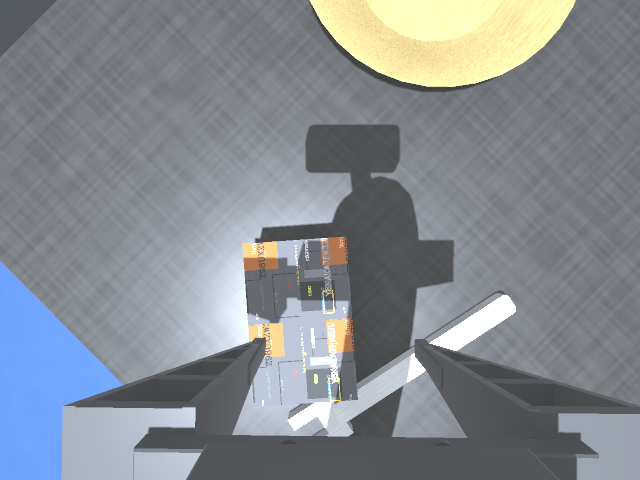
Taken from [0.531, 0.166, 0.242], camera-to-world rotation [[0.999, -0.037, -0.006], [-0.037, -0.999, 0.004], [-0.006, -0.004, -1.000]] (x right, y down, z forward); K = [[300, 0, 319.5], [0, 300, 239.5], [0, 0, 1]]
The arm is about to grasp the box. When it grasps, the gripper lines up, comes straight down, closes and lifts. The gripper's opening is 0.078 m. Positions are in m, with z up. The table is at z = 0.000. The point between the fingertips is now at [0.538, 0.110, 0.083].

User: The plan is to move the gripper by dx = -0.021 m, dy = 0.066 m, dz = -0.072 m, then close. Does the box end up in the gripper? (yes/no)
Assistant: no

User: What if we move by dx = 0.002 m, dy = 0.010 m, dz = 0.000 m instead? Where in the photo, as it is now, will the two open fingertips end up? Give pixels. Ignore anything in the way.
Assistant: [269, 326] and [418, 327]

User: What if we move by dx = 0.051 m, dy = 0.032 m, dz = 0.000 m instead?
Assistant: [361, 281] and [509, 282]

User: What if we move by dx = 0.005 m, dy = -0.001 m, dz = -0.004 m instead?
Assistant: [276, 345] and [422, 347]

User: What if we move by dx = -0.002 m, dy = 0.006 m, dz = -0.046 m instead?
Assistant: [275, 313] and [390, 314]
